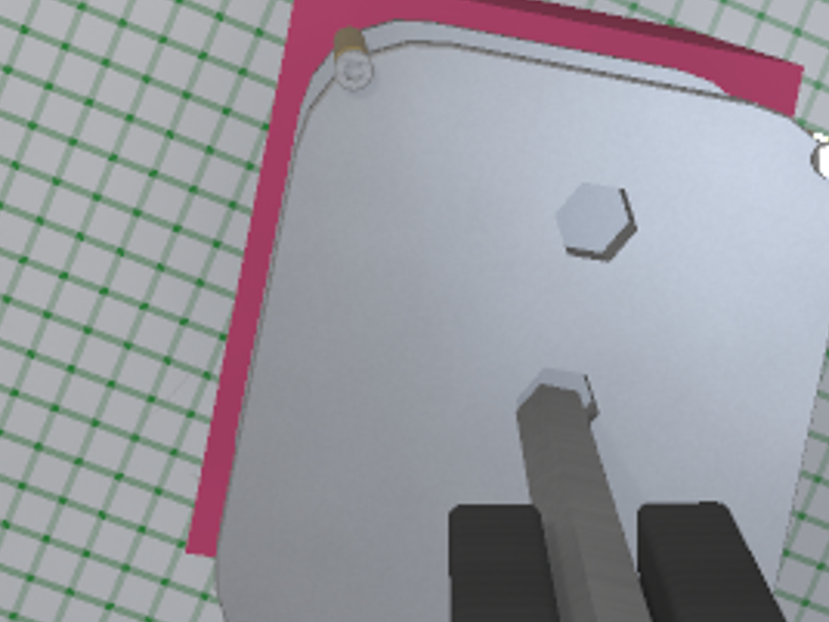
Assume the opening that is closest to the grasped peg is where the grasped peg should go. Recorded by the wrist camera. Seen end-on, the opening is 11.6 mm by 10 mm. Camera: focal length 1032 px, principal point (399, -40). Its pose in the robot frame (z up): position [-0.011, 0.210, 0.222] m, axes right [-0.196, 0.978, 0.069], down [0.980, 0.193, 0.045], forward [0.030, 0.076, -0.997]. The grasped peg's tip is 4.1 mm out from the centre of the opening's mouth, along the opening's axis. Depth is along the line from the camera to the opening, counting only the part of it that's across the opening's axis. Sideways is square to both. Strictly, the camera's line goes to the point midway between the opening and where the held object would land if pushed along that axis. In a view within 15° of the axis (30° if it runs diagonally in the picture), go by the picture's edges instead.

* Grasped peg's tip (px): (553, 419)
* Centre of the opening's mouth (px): (557, 406)
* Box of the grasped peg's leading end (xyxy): [516, 384, 589, 454]
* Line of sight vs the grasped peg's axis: 26 deg
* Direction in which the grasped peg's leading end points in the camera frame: [0.04, -0.02, 1.00]
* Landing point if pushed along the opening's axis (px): (546, 404)
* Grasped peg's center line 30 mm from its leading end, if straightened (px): (617, 564)
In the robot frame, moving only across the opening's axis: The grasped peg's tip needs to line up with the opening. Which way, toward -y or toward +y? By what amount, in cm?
+y, 0.16 cm
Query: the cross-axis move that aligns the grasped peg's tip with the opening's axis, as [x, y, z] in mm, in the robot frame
[0.1, 1.6, 0.0]
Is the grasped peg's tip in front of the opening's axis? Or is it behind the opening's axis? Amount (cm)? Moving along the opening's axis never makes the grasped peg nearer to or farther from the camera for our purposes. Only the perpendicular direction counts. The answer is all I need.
In front, 0.10 cm
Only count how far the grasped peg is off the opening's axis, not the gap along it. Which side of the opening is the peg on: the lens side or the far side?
the lens side
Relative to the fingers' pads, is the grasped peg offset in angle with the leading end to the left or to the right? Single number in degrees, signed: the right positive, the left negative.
0
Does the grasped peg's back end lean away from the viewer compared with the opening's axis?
No
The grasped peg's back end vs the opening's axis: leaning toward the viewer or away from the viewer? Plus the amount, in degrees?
Toward, 4 deg
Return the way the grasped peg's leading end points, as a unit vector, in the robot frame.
[0.01, 0.11, -0.99]
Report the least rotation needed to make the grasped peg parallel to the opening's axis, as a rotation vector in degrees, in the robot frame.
[-6, 0, 0]
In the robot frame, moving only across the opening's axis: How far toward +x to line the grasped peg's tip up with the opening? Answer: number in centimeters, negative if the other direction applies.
0.01
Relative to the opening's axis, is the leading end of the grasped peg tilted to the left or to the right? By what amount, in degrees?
Right, 5 deg
